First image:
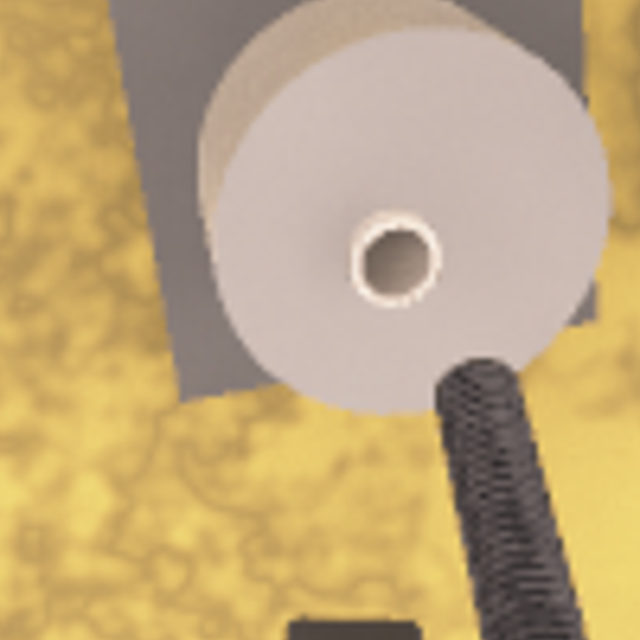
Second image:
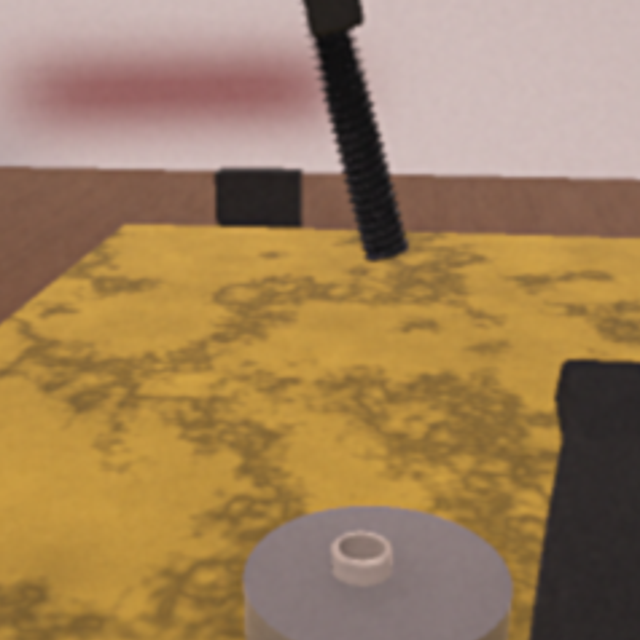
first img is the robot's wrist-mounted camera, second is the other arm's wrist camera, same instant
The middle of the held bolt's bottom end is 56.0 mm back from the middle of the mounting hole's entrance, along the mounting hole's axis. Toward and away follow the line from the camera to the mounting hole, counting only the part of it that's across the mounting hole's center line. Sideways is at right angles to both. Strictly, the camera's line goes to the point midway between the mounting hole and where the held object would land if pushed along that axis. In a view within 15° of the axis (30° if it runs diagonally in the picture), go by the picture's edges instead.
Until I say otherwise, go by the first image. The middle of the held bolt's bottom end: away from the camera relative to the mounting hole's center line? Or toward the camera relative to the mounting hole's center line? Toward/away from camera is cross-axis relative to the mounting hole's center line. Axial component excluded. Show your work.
The first image: tip at [475, 390], mounting hole at [396, 263]
The second image: tip at [387, 254], mounting hole at [362, 547]
Let g be the gap along the axis, d the offset away from the first image's camera, and s the offset to the right in the first image
s ≈ 0.4 mm
In the first image it looks 14.2 mm out along the axis: 0.31 g + 0.95 d = 14.2
In the second image it looks 48.1 mm out along the axis: 0.84 g - 0.34 d - 0.42 s = 48.1
Solving: g = 56.1 mm, d = -3.4 mm
=> toward
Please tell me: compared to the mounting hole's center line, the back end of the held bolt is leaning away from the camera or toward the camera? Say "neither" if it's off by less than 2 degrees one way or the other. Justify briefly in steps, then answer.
Tip at [475, 390]
30 mm back along its center line: [526, 605]
If it were straight, that would be at [553, 522]
The difference has a component of 68.0 px away from the camera
At about 11.05 px/mm, that's 68.0 / 11.05 = 6.2 mm
Its back end leans asin(6.2 / 30) = 12° that way, so its tip points toward the camera
=> away
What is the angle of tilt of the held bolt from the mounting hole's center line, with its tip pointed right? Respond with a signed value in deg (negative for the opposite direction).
10
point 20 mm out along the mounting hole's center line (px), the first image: [423, 310]
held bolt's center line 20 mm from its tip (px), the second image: [357, 135]
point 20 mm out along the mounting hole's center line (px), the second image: [364, 451]
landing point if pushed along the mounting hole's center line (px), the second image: [378, 542]
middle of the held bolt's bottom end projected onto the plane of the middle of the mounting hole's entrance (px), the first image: [385, 238]
